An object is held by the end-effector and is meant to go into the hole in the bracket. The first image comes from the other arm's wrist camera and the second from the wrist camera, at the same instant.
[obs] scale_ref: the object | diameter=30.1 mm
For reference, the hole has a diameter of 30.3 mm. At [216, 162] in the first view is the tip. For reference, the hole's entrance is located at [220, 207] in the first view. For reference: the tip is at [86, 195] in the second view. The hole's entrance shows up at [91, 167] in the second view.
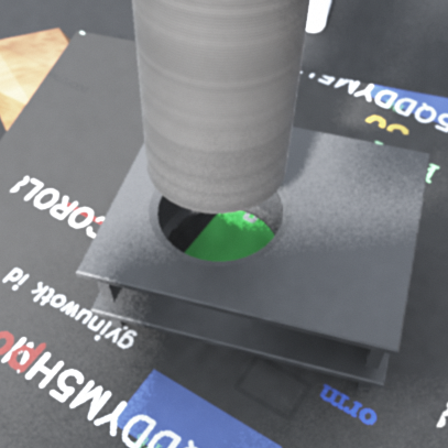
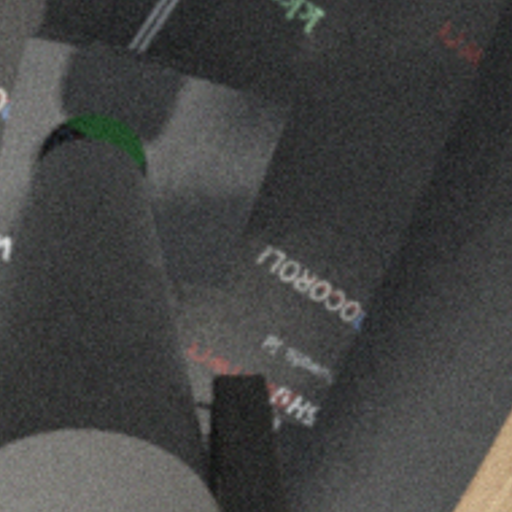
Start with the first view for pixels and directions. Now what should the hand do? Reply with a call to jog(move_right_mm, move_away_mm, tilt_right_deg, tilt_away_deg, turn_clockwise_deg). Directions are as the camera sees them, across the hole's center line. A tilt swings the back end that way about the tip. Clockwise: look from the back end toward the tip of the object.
jog(0.3, 2.0, -3, -4, 0)
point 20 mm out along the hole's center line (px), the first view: [217, 147]
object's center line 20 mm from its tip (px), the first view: [219, 84]
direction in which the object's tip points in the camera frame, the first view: [-0.05, 0.62, 0.78]
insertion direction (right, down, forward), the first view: [0.00, 0.57, 0.82]
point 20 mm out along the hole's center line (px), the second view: [87, 191]
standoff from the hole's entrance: 17.6 mm
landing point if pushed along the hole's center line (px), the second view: [90, 174]
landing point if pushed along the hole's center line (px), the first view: [219, 214]
